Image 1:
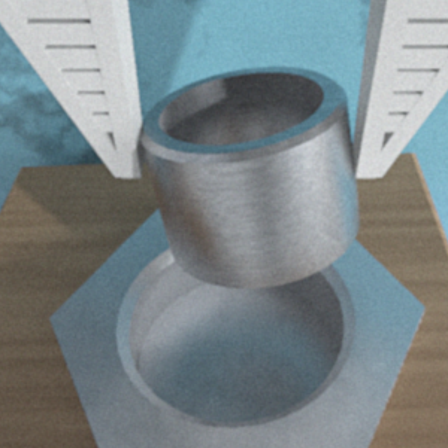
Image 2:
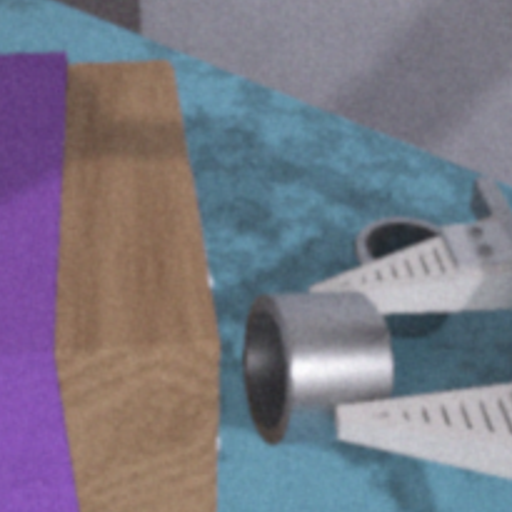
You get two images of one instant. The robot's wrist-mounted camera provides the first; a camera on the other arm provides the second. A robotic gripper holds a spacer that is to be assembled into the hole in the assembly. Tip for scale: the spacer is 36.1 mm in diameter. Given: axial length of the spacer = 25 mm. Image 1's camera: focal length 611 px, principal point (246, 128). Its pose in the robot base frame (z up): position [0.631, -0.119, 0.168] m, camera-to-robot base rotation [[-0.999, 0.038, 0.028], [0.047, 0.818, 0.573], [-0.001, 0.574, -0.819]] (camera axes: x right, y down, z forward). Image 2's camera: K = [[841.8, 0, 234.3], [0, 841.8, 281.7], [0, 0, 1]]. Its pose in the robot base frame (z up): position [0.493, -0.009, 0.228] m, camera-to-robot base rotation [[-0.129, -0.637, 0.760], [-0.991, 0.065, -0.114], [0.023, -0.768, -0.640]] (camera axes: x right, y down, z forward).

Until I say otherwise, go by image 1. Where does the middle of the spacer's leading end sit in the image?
(263, 223)
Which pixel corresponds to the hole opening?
(235, 312)
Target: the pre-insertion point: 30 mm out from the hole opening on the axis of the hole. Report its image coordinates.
(225, 194)
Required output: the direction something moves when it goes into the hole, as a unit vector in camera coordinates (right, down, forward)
[0.05, 0.82, 0.57]
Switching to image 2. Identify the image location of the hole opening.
(201, 330)
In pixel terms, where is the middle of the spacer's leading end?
(266, 369)
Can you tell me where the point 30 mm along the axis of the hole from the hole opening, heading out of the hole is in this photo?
(326, 321)
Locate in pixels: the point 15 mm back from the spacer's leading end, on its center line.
(324, 365)
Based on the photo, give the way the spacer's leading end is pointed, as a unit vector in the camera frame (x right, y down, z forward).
[-0.95, 0.03, -0.30]
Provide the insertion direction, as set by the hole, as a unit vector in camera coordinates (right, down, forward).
[-0.99, 0.07, -0.11]
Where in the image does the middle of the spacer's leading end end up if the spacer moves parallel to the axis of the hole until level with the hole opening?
(204, 374)
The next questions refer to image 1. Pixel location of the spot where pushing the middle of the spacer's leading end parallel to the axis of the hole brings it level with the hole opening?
(265, 276)
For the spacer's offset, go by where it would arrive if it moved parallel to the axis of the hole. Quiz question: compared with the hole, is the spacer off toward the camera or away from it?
Away from it
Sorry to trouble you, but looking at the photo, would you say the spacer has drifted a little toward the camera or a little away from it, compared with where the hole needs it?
away
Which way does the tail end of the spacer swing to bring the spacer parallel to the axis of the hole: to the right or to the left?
right
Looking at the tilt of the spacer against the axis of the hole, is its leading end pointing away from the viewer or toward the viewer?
toward
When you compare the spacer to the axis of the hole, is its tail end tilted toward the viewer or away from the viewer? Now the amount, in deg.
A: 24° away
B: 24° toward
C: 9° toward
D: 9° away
D
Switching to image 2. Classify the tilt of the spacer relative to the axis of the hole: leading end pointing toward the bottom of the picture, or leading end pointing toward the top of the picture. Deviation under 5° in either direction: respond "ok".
ok
